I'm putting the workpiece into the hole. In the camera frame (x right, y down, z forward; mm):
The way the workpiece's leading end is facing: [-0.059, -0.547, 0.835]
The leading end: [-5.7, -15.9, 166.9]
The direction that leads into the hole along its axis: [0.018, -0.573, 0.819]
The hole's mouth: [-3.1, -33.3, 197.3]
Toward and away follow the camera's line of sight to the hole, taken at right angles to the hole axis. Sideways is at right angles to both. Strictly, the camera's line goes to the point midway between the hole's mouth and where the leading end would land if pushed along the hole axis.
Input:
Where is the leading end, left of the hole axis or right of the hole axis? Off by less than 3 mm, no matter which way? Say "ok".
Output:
ok

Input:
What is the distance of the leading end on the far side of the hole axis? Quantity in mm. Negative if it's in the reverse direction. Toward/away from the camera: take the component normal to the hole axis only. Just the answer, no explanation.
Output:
-3.0

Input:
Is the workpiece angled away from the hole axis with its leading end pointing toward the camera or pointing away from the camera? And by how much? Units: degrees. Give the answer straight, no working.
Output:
Away, 2.1°

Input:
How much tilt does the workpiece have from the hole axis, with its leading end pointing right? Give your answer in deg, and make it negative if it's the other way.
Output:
-4.3
